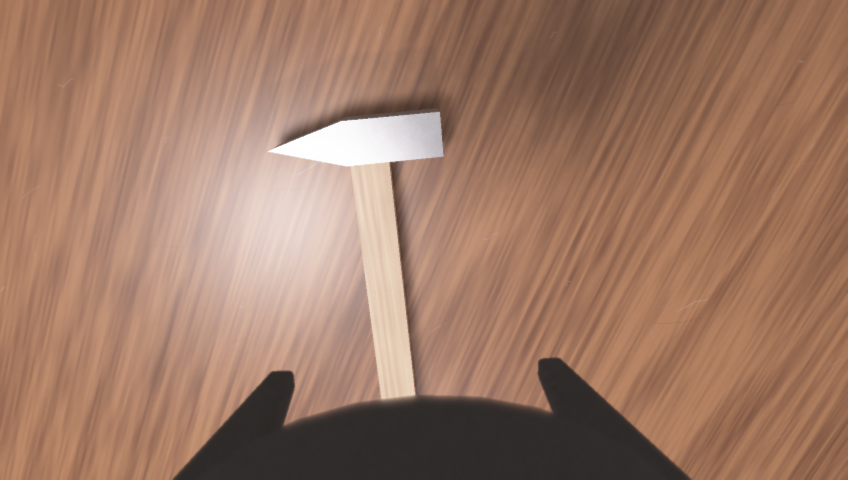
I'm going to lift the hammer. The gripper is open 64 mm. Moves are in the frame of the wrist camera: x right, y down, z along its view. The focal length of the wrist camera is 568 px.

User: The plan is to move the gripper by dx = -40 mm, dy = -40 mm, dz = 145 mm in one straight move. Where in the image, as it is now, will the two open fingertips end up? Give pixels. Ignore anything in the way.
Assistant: (280, 232) and (404, 227)

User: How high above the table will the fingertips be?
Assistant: 12 mm

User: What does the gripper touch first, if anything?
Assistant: Nothing
